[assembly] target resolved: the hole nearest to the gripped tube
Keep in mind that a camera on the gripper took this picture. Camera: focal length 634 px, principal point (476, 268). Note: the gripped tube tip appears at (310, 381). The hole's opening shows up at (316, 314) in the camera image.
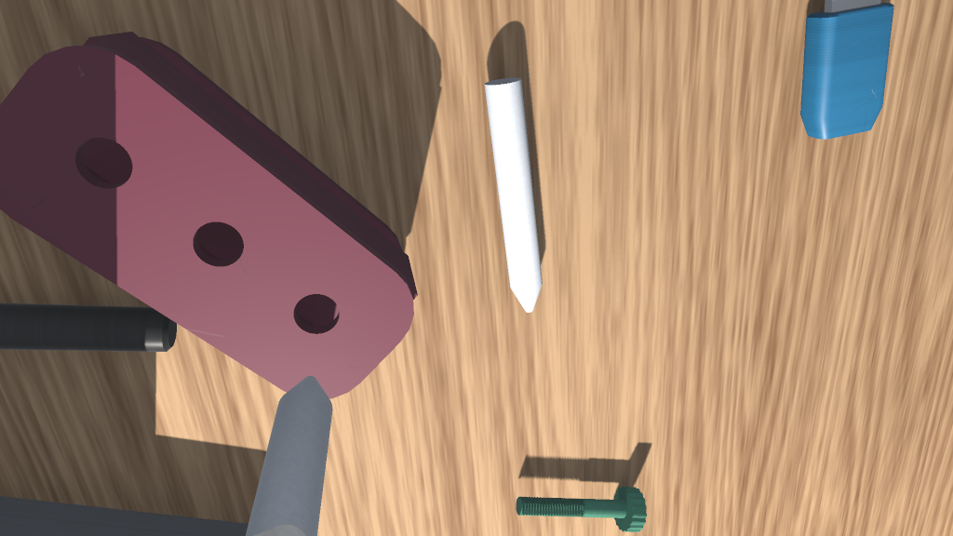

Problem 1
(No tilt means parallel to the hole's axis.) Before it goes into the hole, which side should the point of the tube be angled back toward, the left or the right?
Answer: It should be angled back toward the left.
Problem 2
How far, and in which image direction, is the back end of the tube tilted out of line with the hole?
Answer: 3° to the left
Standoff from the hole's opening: 27 mm
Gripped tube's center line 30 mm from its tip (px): (287, 506)
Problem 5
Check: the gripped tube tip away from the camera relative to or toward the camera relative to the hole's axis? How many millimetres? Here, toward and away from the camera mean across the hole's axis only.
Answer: 0 mm
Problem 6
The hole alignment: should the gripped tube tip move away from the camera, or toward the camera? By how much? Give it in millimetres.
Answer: 0 mm
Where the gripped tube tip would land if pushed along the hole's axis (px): (316, 315)
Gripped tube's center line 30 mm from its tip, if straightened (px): (299, 497)
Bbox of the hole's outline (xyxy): [293, 294, 339, 333]
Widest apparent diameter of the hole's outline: 46 px
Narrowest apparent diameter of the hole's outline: 40 px
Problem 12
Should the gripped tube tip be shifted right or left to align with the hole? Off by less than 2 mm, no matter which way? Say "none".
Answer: none
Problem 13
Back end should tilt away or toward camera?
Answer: toward
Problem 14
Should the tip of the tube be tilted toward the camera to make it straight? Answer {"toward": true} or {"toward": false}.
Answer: {"toward": false}
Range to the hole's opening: 14.5 cm
